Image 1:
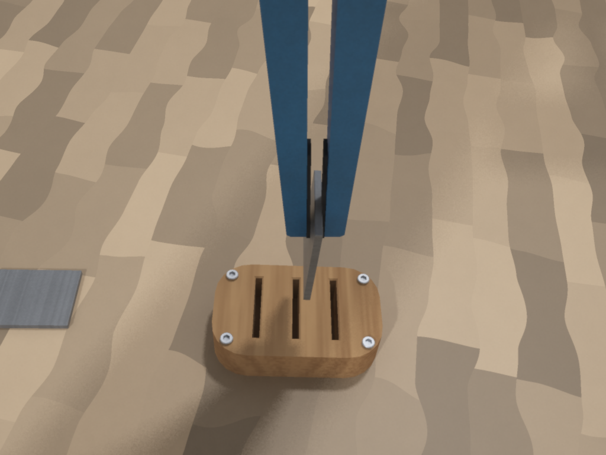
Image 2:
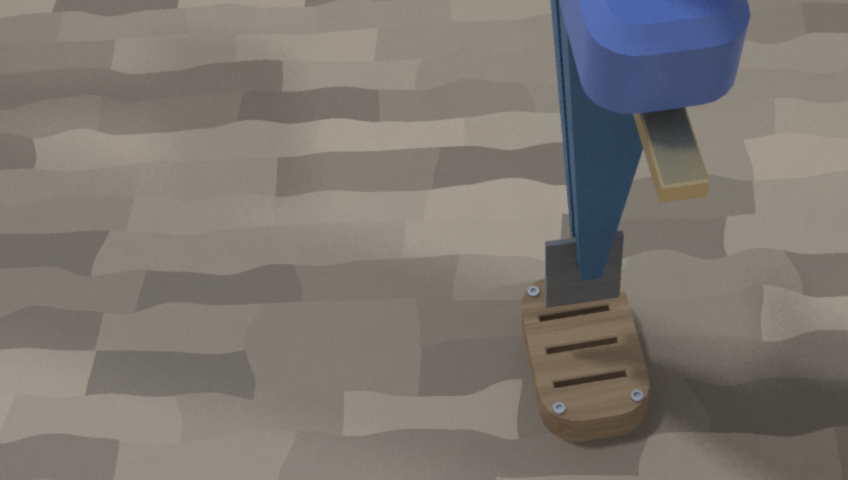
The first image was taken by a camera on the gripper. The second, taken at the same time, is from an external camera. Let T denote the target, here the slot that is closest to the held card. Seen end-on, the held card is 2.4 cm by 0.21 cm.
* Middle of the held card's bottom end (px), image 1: [306, 267]
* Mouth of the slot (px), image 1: [295, 307]
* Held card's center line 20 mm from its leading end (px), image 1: [313, 228]
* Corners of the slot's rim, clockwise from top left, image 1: [292, 278], [299, 278], [299, 338], [292, 338]
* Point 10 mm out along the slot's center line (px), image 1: [297, 290]
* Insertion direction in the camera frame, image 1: [-0.06, 0.65, 0.76]
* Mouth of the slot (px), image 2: [582, 344]
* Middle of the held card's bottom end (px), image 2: [582, 300]
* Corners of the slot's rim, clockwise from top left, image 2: [545, 347], [616, 336], [618, 342], [547, 353]
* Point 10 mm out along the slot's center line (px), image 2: [582, 328]
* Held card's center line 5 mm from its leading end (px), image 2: [582, 291]
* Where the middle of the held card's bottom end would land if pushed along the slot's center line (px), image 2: [582, 339]
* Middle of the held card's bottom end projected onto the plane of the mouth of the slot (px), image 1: [302, 308]
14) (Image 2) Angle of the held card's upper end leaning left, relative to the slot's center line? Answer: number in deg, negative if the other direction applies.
-1
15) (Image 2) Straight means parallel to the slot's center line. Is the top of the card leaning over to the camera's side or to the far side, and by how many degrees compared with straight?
To the far side, 3 degrees.
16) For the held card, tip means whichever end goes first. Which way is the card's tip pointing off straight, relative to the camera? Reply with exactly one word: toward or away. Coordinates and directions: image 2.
toward
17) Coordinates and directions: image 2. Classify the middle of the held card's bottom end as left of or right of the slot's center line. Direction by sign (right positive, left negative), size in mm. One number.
0
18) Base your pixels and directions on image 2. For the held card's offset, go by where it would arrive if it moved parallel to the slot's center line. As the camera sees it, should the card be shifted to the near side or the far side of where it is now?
the near side
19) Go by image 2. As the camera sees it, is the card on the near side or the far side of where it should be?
the far side
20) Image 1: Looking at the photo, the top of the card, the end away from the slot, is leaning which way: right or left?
right
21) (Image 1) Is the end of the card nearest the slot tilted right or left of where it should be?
left
